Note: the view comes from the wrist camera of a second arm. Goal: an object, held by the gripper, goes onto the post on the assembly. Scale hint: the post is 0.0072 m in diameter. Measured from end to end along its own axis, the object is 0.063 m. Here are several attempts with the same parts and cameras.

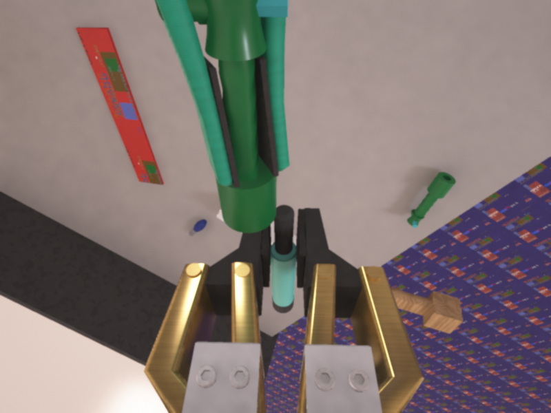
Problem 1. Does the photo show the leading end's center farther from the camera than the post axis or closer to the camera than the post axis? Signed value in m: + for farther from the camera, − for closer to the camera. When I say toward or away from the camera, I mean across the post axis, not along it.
-0.0045
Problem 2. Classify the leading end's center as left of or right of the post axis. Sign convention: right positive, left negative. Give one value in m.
-0.0115
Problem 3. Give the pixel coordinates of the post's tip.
(284, 210)
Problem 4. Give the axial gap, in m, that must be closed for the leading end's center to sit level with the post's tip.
0.0057 m

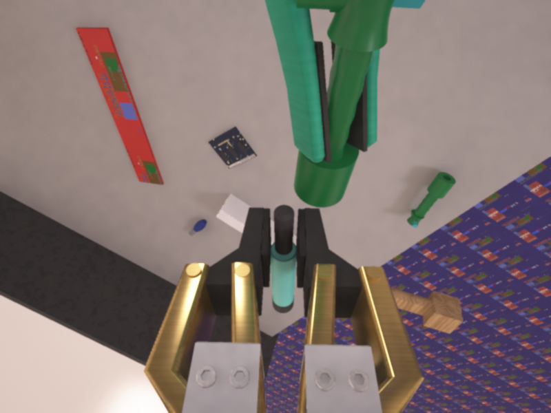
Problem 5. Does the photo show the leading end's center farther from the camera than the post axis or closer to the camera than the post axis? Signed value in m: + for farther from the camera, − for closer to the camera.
+0.0058
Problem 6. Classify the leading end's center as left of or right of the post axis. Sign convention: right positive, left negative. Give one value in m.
+0.0112
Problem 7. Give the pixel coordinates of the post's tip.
(284, 210)
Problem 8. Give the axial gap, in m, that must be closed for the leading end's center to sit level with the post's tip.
0.0067 m

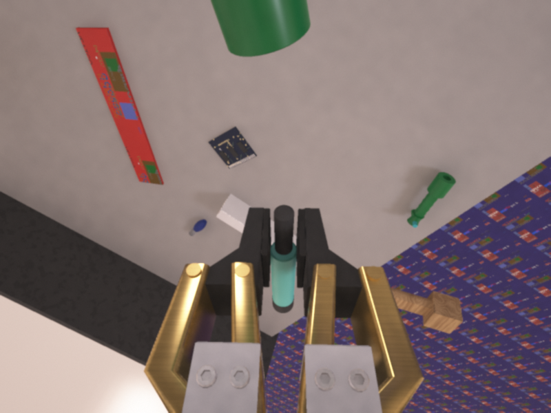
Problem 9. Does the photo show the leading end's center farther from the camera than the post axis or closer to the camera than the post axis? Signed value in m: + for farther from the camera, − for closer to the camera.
-0.0013
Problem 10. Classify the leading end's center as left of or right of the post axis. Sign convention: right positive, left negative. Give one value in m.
-0.0036
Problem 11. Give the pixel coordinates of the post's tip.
(284, 210)
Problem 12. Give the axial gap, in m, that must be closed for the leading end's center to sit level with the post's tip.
0.0579 m

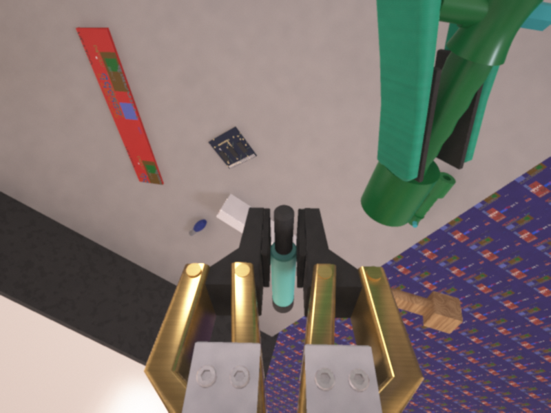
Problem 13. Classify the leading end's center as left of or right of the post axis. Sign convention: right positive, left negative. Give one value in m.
+0.0329
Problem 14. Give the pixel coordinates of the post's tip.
(284, 210)
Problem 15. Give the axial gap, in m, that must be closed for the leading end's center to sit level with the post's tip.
0.0026 m

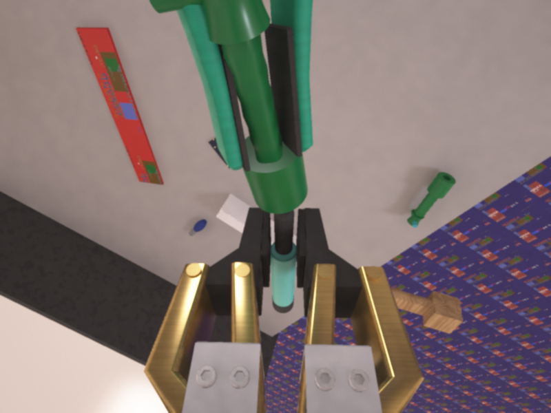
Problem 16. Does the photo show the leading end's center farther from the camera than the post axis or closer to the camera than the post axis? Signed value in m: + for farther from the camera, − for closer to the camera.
-0.0012
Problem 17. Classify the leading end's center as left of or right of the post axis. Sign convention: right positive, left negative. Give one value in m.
-0.0012
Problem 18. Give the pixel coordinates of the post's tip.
(284, 210)
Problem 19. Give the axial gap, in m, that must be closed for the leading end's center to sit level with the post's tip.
0.0108 m

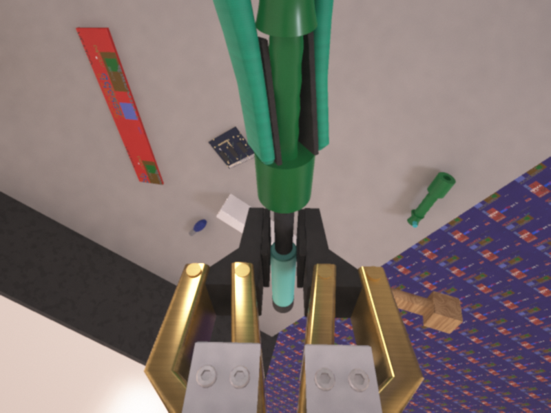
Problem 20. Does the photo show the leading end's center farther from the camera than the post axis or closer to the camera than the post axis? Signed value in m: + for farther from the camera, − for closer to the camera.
0.0000
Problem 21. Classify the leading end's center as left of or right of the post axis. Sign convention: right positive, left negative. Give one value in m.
0.0000
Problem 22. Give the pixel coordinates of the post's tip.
(284, 210)
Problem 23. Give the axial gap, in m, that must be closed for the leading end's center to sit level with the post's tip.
0.0089 m
